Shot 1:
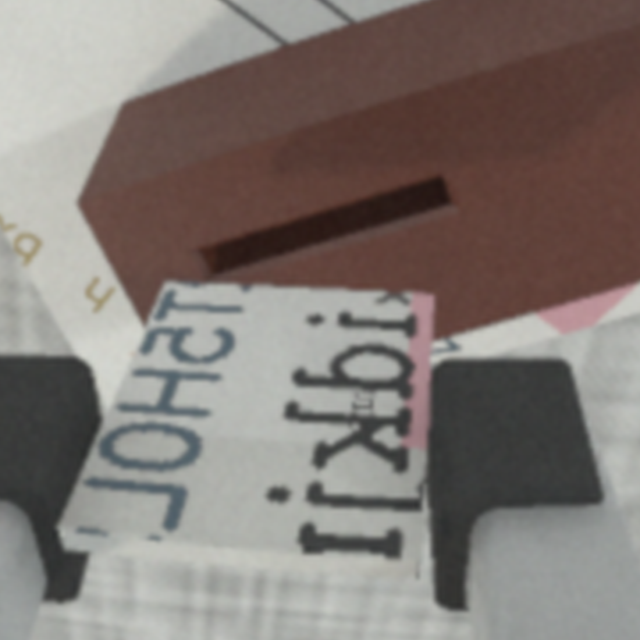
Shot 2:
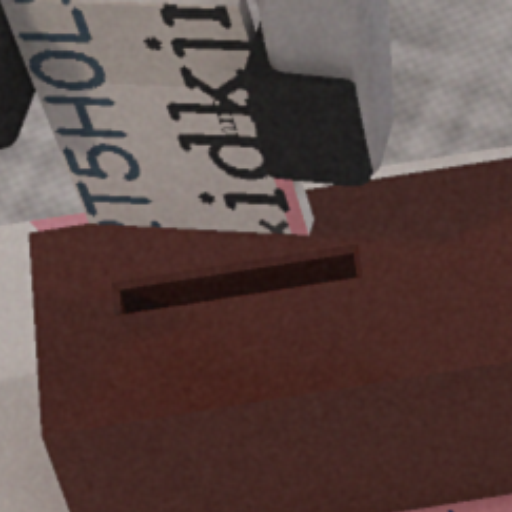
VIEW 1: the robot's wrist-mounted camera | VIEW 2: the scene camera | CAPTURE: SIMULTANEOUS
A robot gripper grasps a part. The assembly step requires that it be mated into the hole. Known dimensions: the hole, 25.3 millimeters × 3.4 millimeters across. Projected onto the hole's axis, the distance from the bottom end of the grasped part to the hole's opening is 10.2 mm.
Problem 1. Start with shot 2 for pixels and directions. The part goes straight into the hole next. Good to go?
Not yet. Swing the part's tail end 3.4° to the right and 4.2° toward the viewer, pivoting on its leading end. Roll it 19.3° anticlockwise, as seen from its tail end. Shift the part 2.2 mm to the right. Then slide it straight in.
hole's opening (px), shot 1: (323, 230)
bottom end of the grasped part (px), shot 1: (298, 297)
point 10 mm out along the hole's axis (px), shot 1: (320, 288)
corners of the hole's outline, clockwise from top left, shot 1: (197, 253), (443, 178), (453, 207), (211, 280)
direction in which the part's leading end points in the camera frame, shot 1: [0.09, -0.49, 0.87]
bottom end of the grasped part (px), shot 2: (201, 222)
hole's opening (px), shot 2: (237, 279)
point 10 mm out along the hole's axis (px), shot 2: (222, 220)
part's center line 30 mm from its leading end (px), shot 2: (126, 11)
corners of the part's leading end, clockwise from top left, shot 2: (95, 209), (314, 221), (309, 236), (89, 224)
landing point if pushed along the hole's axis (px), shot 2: (217, 283)
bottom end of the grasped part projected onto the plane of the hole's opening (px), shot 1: (303, 237)
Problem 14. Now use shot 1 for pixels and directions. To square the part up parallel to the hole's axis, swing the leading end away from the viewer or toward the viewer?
toward
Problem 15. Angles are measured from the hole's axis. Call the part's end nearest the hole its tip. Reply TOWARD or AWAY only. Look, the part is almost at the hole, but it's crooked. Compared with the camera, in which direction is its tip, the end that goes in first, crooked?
AWAY
